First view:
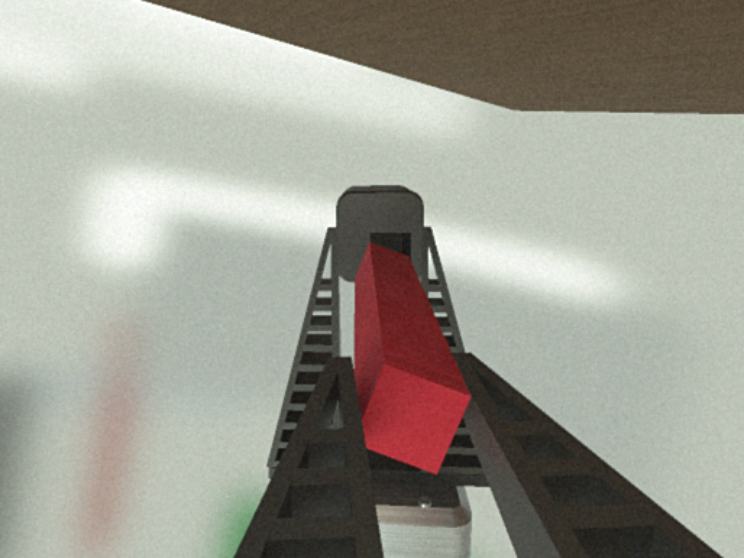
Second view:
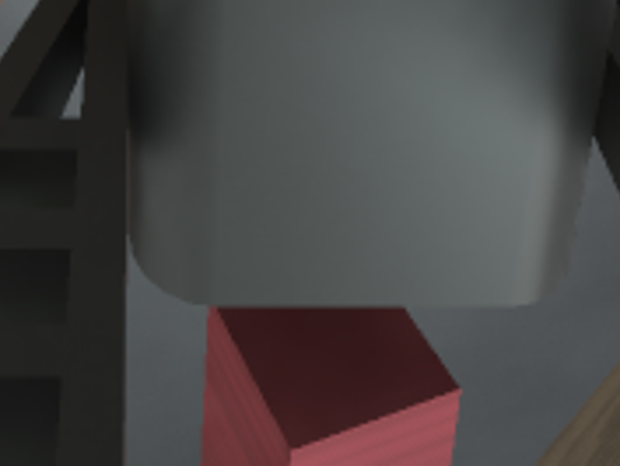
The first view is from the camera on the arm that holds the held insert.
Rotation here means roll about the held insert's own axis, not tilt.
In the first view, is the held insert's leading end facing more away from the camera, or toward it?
away
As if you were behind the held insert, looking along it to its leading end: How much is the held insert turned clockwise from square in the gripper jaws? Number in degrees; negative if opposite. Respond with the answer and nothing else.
21.5
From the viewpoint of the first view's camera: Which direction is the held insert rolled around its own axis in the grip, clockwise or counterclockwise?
clockwise
